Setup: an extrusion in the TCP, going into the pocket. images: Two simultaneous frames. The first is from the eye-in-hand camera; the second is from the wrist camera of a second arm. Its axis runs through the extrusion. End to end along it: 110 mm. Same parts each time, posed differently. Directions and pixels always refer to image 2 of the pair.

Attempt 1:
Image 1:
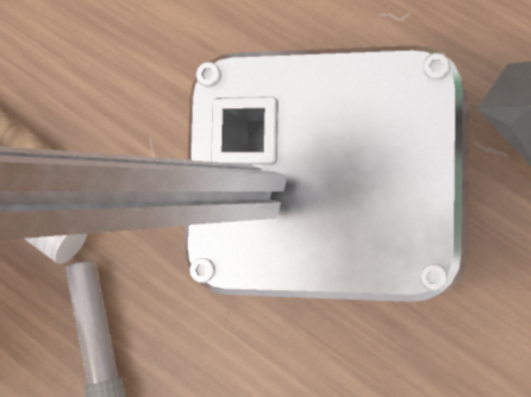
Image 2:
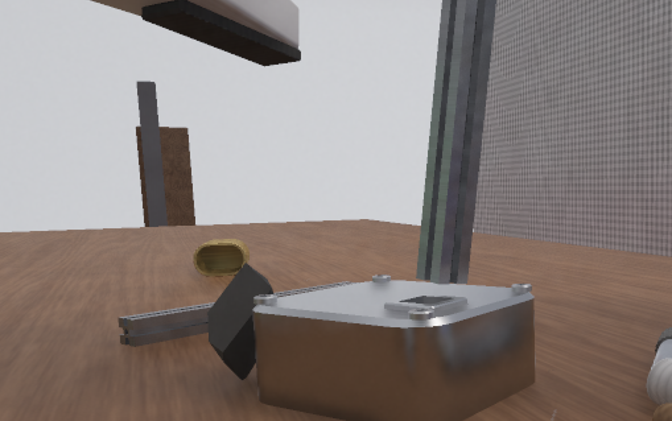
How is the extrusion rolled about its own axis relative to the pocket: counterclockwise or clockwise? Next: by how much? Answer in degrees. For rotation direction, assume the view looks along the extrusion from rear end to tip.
Clockwise, 15 degrees
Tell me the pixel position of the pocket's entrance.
[426, 299]

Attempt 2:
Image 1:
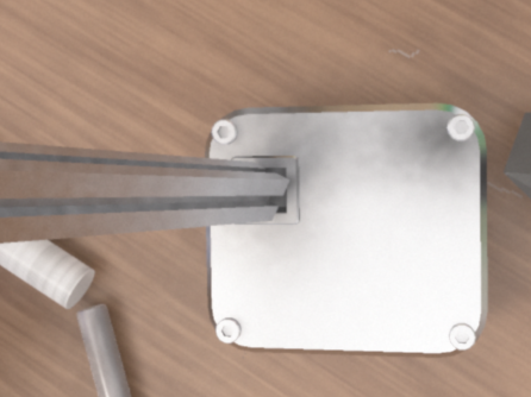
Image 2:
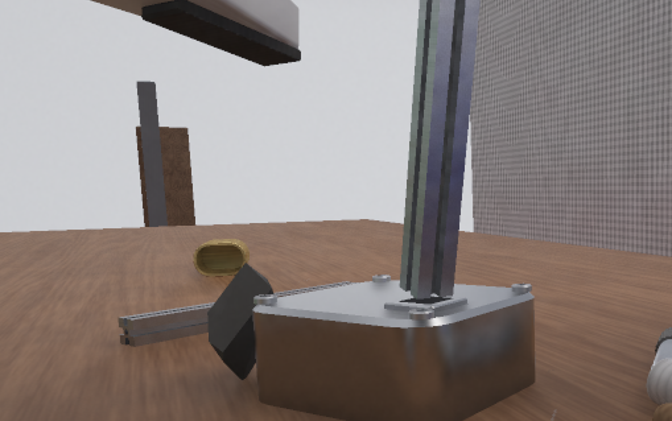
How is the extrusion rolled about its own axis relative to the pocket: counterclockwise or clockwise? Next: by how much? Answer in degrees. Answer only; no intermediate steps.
Clockwise, 25 degrees
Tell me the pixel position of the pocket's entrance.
[426, 299]

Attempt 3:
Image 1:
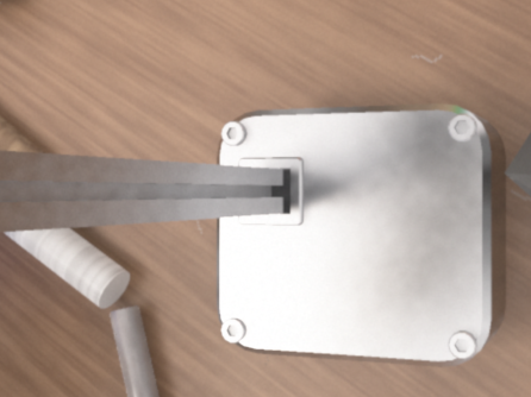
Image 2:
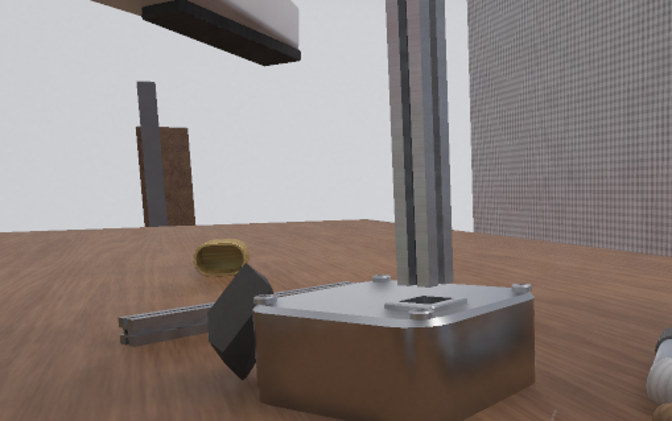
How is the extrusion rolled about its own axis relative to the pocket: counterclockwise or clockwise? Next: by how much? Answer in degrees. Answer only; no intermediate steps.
0 degrees
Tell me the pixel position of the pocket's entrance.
[426, 299]
